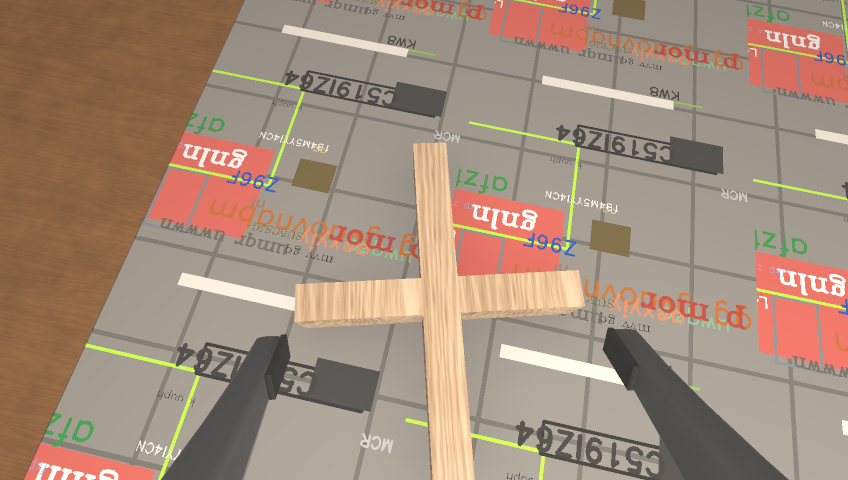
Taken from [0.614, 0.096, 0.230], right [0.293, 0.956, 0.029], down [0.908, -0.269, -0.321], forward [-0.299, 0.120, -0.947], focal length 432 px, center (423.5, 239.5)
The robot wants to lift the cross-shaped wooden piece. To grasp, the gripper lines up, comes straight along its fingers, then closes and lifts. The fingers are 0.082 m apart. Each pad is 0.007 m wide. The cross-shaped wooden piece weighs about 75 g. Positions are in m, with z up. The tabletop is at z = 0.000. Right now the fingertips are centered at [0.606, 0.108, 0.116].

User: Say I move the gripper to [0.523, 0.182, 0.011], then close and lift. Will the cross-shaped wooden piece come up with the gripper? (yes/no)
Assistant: no

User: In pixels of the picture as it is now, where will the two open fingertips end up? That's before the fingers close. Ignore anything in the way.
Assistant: [438, 177] and [582, 176]

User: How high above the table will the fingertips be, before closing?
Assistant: 0.011 m
